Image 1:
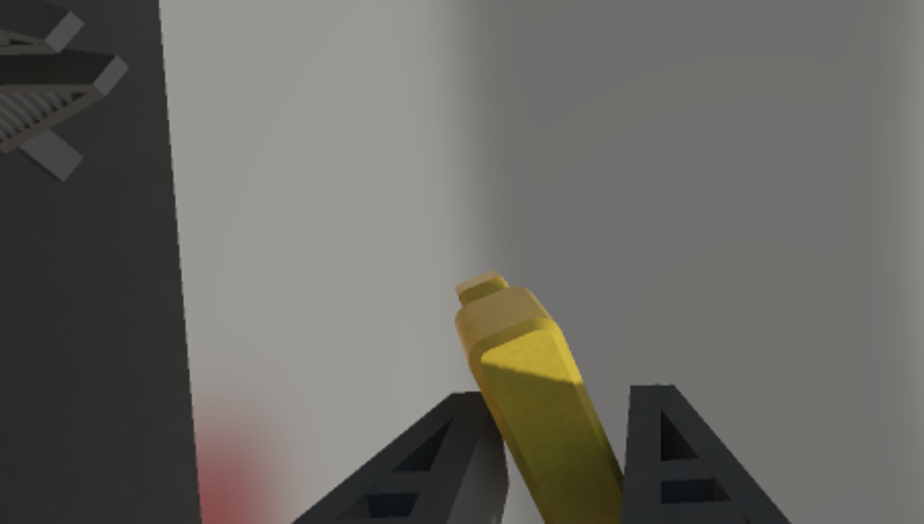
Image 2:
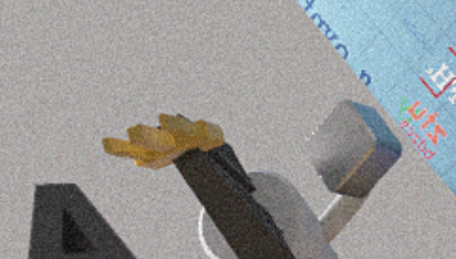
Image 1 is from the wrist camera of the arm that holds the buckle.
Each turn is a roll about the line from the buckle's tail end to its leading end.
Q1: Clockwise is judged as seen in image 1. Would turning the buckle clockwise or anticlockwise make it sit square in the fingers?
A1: clockwise
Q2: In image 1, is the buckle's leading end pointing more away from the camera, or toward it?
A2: away
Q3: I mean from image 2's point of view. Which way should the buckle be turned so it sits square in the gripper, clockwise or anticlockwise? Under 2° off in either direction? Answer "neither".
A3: anticlockwise
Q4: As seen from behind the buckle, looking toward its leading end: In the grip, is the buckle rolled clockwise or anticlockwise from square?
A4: anticlockwise
